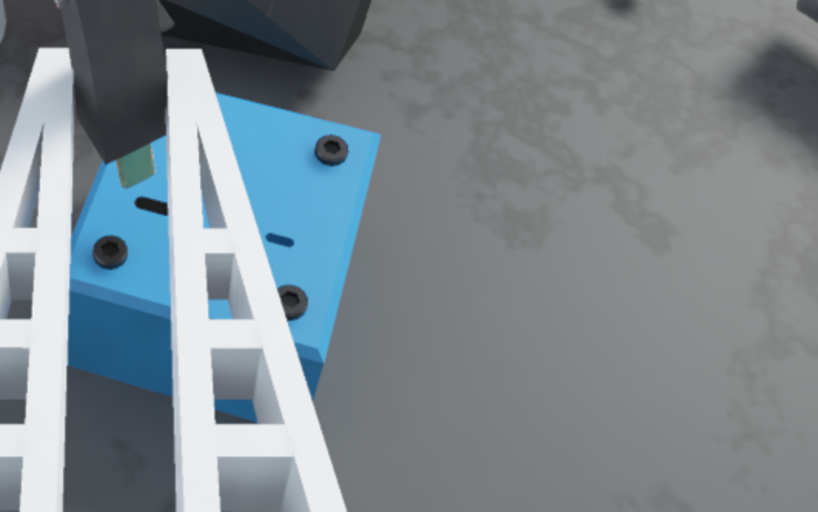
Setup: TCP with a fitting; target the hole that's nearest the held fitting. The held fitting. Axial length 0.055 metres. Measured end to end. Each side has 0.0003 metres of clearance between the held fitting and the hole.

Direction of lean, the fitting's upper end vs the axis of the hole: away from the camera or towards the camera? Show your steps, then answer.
If it were straight, the fitting would be seen about 33° from end-on
It's seen about 30° from end-on
Its upper end leans 33 - 30 = 3° towards the camera, so its tip points away from the camera
Answer: Towards
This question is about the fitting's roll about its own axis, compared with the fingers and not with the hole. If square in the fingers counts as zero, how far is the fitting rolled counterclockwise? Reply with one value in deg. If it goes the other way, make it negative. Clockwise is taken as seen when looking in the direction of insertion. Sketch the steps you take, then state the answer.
Across its tip, its midline runs from (121,186) to (154,170)
Square in the fingers, that would run from (119,179) to (156,177)
So it's rolled about 27° counterclockwise
Answer: 27
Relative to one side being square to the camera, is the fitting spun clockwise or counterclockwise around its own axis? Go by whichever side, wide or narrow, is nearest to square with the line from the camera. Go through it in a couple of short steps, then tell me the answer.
Across its tip, its midline runs from (121,186) to (154,170)
Square to the camera, that would run from (119,181) to (156,175)
So it's rolled about 19° counterclockwise
Answer: Counterclockwise
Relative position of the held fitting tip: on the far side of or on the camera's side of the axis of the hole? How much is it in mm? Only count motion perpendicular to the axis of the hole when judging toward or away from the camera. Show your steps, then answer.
Tip at (138,178), hole at (154,206)
Gap along the axis ≈ 6.7 mm
Pushed straight in, it lands at (138,208)
Its miss has a component of 2.4 px towards the camera
Scale that way ≈ 6.95 px/mm
Offset = 2.4 / 6.95 = 0.3 mm
Answer: Camera's side, 0.3 mm
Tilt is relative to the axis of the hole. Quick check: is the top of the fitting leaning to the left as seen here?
Yes.
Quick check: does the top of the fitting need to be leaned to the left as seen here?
No.
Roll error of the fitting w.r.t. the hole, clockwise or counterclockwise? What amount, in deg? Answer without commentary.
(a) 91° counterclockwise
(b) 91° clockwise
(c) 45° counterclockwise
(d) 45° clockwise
c
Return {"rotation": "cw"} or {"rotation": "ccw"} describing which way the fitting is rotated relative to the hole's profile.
{"rotation": "ccw"}
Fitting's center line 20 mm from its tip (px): (121,84)
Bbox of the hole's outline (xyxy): [134, 196, 174, 216]
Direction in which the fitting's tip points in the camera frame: [0.09, 0.52, 0.85]
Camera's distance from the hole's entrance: 15.1 cm
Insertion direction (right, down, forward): [0.00, 0.58, 0.81]
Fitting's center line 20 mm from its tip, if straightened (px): (138,73)
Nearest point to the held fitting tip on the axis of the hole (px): (155,176)
